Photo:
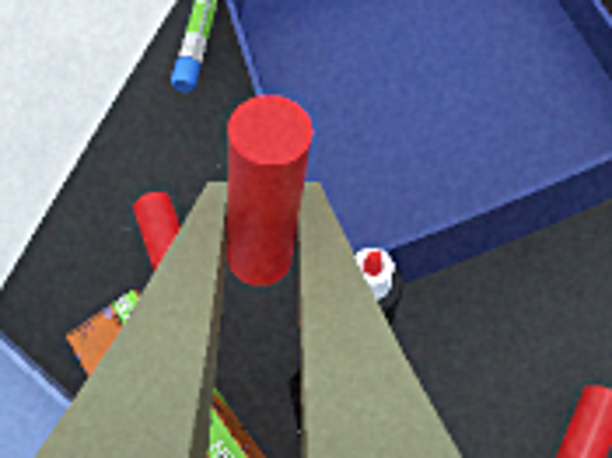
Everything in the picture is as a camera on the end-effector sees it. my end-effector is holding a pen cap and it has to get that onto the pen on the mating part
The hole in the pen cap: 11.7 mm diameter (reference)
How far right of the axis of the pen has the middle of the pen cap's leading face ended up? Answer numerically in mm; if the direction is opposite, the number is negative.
-26.0

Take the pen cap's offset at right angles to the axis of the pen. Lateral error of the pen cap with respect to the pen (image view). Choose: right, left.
Left

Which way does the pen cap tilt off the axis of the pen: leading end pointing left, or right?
Left

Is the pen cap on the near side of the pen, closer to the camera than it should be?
Yes

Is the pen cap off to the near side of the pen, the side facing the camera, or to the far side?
near

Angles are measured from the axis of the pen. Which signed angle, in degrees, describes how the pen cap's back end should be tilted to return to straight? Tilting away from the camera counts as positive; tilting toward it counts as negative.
+3°
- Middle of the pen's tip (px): (375, 255)
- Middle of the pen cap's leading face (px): (259, 256)
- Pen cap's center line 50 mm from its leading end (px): (270, 137)
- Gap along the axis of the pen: 1.3 mm
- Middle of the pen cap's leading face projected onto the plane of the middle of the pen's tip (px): (259, 259)
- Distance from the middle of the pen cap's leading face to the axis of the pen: 26.3 mm
